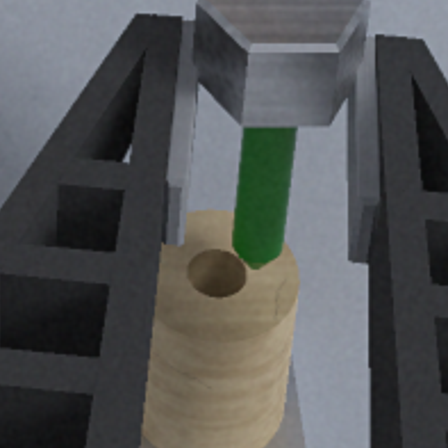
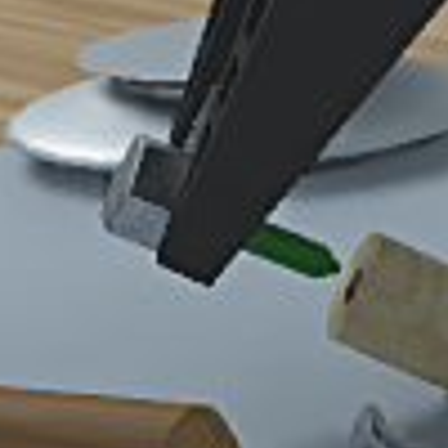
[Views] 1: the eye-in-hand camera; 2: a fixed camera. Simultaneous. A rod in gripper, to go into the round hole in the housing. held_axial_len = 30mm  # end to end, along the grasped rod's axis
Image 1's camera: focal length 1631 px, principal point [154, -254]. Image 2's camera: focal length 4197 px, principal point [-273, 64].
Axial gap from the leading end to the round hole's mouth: 1.6 mm
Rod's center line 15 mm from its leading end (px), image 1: [268, 138]
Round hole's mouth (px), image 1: [217, 273]
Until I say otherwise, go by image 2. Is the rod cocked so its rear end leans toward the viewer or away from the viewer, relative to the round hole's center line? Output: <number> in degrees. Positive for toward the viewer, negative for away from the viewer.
-1
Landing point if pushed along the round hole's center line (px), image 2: [351, 275]
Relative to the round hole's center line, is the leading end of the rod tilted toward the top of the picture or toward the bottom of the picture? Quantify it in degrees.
Up, 2°
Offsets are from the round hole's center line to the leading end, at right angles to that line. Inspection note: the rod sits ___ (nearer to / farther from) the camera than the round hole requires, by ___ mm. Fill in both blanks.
Farther from, 3.1 mm
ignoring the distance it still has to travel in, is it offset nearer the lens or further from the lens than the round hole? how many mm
further from the lens, 3.1 mm
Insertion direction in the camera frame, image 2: [0.91, 0.40, 0.08]
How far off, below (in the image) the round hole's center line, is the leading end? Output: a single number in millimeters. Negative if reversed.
-1.0
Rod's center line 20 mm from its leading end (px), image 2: [193, 210]
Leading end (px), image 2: [339, 270]
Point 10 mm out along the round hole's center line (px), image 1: [224, 194]
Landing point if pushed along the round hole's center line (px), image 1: [253, 277]
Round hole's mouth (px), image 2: [353, 285]
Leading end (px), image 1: [254, 265]
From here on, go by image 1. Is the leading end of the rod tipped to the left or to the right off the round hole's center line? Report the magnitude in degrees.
0°
